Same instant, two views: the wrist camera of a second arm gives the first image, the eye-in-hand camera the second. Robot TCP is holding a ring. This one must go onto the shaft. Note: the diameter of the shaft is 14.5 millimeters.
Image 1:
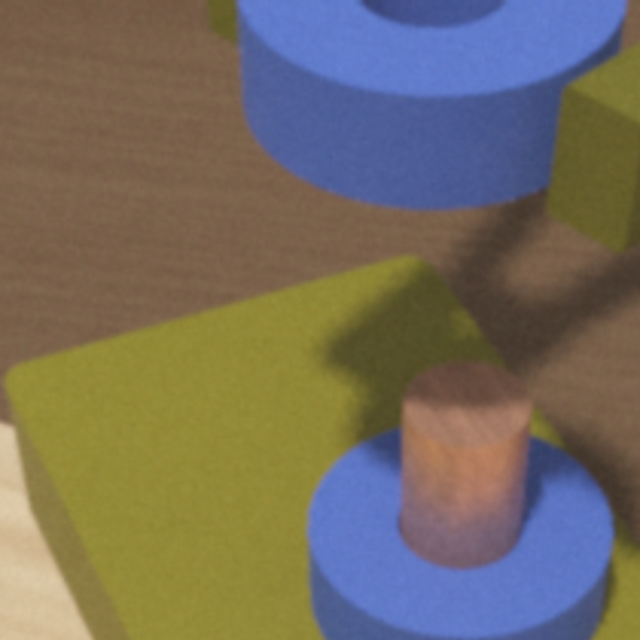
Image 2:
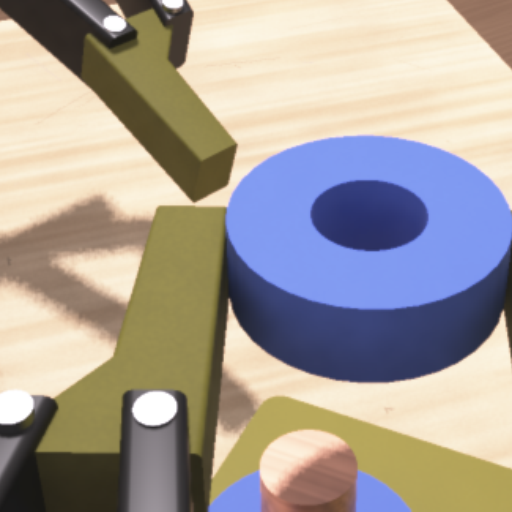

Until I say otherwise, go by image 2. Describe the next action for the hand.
Shift the ring 8 mm left. Then guide it straight on.
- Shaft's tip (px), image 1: (467, 403)
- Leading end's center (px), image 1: (428, 98)
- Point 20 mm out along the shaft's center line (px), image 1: (476, 256)
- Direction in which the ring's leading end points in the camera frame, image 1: [-0.01, 0.59, 0.80]
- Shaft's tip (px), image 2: (308, 466)
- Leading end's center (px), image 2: (366, 286)
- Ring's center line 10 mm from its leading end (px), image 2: (368, 226)
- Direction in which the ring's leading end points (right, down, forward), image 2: [-0.02, 0.84, 0.54]
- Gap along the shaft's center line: 35 mm
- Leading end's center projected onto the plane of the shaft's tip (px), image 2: (359, 468)
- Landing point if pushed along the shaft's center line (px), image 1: (418, 371)
